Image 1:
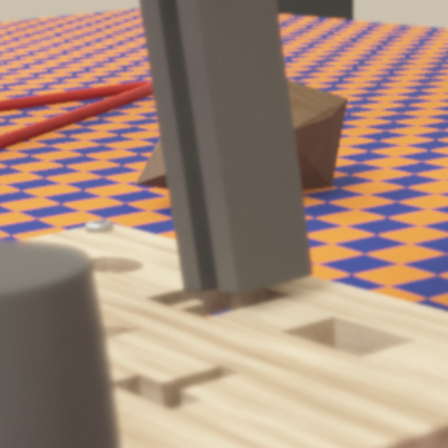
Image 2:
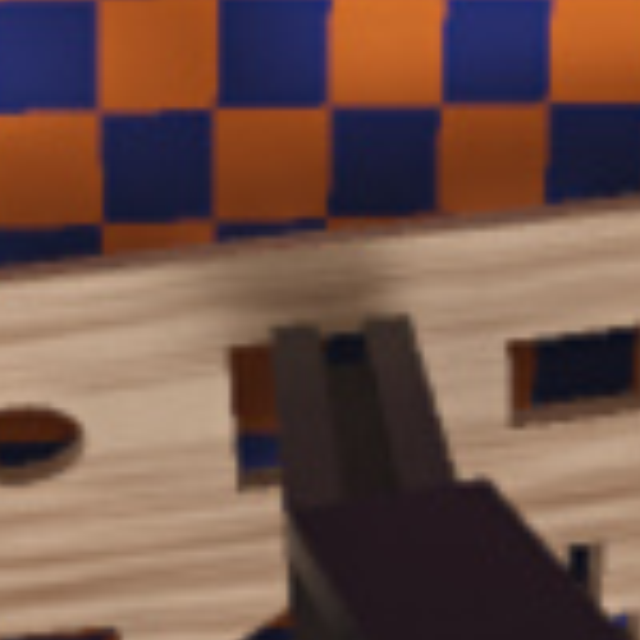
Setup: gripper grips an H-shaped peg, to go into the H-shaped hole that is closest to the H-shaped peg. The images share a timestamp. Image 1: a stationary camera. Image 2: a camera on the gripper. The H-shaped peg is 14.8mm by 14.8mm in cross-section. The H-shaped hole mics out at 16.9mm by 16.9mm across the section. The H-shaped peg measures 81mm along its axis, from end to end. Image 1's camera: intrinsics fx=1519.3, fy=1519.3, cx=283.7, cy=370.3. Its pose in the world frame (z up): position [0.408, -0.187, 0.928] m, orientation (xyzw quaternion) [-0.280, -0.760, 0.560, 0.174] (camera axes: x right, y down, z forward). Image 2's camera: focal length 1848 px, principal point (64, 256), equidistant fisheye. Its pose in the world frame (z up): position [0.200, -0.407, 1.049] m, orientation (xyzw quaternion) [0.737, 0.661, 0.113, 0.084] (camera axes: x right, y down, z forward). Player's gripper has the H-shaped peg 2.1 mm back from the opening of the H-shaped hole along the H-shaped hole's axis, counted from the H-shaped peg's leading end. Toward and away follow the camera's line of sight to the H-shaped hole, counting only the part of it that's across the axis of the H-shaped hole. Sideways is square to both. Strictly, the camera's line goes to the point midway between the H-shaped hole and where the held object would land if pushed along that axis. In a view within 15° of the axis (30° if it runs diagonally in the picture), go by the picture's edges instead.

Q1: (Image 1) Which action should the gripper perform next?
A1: Swing the H-shaped peg's back end 5 degrees right and 6 degrees towards the camera, pivoting on its tip. Shift the H-shaped peg 4.9 mm left and 1.0 mm away from the camera. Then slide it straight in.

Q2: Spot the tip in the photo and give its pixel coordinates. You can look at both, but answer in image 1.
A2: (248, 283)

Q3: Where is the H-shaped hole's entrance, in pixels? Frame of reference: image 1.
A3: (218, 296)

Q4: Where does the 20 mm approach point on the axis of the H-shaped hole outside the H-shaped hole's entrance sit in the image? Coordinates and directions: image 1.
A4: (209, 172)

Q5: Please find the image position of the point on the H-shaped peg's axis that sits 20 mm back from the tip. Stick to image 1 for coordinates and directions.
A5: (230, 157)

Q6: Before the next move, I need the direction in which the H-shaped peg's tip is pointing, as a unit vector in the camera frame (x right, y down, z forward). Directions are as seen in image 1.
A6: [0.14, 0.97, 0.21]

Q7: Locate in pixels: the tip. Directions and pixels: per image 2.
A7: (344, 384)

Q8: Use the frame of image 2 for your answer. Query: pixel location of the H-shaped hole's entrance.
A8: (309, 411)

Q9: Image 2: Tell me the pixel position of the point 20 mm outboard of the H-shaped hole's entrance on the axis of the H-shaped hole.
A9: (345, 482)

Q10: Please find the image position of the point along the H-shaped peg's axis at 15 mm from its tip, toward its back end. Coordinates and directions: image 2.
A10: (353, 438)

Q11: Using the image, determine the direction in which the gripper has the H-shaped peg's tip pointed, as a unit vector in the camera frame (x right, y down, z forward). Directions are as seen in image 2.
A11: [0.08, -0.29, 0.95]

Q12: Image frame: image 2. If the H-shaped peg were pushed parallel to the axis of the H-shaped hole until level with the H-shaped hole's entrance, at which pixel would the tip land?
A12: (340, 378)

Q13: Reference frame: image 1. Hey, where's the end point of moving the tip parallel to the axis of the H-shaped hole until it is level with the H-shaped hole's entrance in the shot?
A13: (248, 296)

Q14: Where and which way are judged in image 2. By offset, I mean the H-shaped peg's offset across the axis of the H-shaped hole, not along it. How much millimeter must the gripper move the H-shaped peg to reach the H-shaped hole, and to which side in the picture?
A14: 4.7 mm to the left

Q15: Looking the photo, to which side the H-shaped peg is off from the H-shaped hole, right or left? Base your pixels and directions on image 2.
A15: Right

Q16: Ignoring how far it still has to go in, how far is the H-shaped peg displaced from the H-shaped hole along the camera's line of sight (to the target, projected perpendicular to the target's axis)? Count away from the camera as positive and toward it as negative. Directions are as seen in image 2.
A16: -1.6 mm
